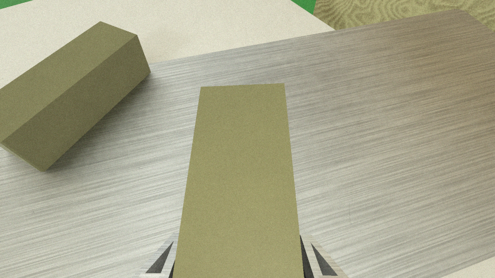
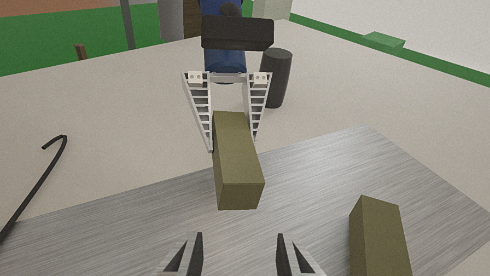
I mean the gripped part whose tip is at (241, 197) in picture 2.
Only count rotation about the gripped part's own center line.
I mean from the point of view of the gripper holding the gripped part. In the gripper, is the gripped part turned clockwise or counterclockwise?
Counterclockwise
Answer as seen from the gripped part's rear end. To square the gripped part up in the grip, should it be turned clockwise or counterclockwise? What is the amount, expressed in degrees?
Clockwise, 5°
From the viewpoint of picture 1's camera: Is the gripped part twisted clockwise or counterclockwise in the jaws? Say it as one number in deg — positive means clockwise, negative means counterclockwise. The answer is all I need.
-5
